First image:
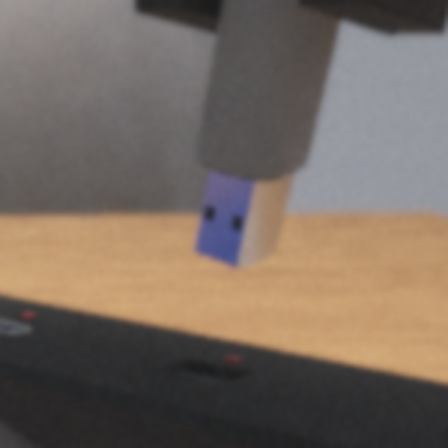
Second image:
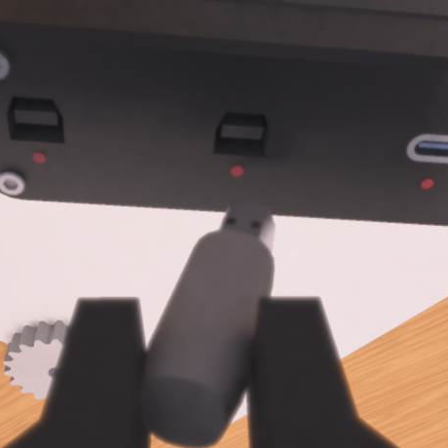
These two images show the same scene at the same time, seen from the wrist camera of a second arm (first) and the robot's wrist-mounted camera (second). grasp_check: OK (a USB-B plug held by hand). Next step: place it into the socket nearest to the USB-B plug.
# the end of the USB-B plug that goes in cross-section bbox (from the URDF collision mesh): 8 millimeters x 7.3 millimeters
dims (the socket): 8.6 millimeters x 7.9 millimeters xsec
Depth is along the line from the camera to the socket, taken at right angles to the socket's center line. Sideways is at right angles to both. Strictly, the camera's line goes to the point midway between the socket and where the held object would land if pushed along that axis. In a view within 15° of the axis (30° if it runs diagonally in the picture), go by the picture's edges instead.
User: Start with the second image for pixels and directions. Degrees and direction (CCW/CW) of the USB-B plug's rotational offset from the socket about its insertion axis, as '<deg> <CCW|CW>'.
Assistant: 5 CCW
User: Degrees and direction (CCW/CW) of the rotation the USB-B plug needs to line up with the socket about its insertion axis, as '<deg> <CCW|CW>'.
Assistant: 5 CW
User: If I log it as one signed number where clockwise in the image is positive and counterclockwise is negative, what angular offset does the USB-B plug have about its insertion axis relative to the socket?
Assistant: -5°
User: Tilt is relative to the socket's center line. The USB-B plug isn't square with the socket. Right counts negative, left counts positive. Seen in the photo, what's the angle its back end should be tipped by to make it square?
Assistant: -13°
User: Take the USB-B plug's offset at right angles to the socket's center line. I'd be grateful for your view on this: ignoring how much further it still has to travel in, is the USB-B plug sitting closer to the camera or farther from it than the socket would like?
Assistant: farther
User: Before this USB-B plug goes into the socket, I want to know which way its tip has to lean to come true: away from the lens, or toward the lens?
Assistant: Toward the lens
